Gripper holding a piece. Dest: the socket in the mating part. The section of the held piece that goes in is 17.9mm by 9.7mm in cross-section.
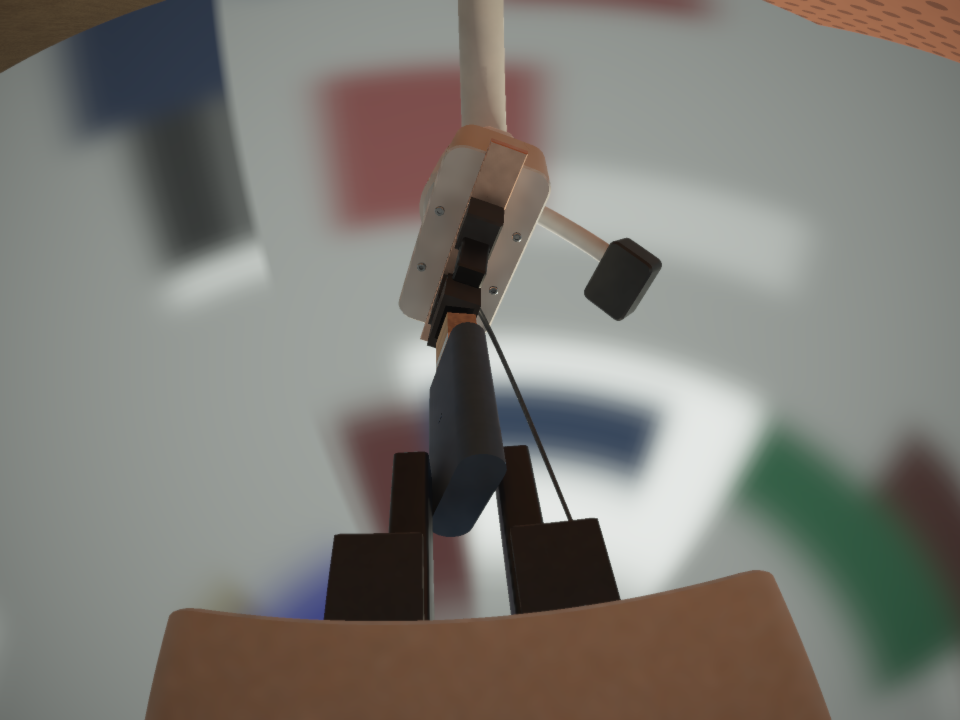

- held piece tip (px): (454, 330)
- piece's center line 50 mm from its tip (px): (460, 429)
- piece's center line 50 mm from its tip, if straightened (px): (445, 413)
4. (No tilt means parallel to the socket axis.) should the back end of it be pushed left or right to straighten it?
left
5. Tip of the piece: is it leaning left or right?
Left.
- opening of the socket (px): (453, 326)
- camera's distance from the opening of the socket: 17.9 cm
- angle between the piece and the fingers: 0 degrees
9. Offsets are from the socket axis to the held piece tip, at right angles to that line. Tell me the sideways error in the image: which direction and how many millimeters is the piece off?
Right, 1 mm
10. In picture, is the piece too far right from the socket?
Yes
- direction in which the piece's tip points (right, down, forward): [-0.08, -0.59, 0.80]
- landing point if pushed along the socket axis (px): (455, 317)
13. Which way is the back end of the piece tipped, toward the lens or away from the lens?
Away from the lens
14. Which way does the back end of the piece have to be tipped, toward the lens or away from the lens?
Toward the lens
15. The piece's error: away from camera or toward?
Toward the camera.
